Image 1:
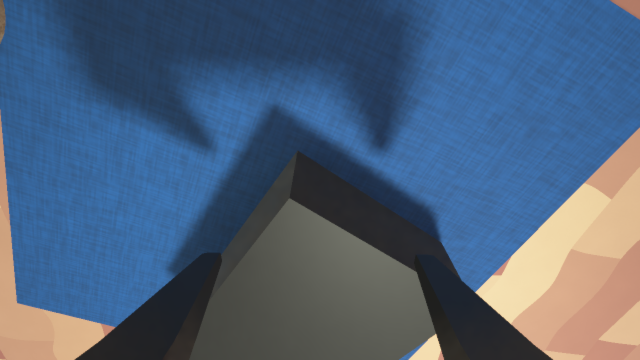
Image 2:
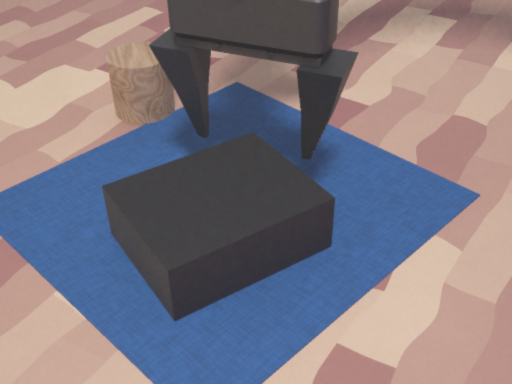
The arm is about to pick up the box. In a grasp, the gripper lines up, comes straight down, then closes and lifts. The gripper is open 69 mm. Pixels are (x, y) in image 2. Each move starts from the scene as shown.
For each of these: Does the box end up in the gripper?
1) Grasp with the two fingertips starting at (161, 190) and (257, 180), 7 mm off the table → No.
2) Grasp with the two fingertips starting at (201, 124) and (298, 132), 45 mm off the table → No.
